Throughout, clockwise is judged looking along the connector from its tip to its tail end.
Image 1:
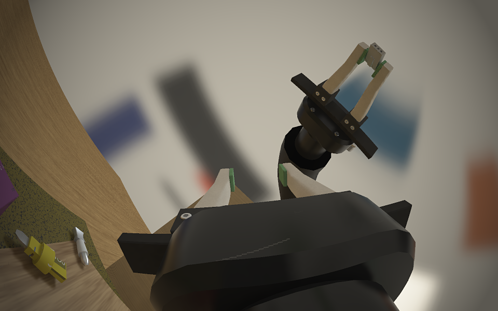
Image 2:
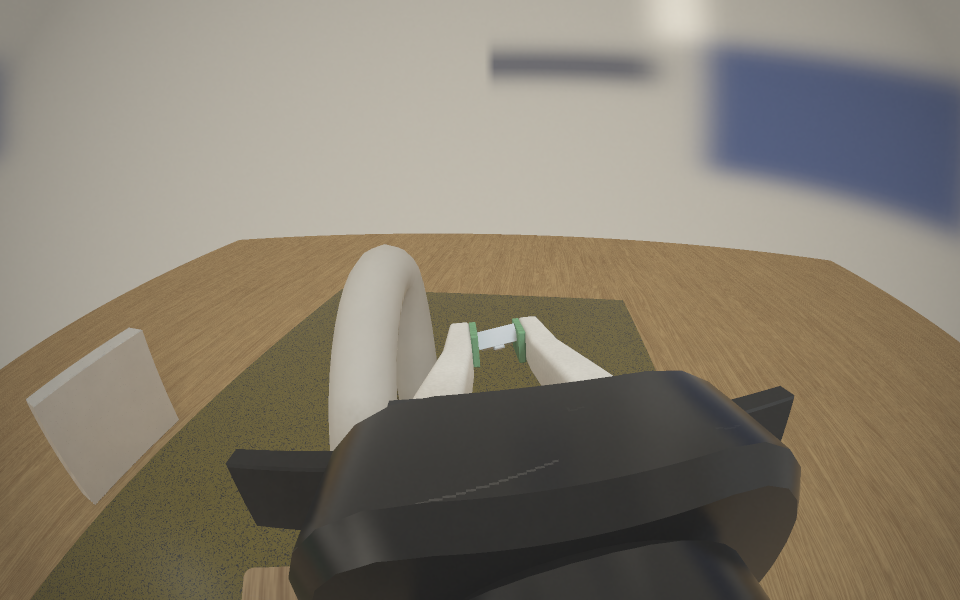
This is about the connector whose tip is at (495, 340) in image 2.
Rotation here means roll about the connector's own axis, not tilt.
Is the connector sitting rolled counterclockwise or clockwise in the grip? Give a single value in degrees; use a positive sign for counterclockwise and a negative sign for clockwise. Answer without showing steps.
-9
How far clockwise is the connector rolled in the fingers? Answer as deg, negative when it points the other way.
9
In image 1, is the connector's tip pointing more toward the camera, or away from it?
Toward
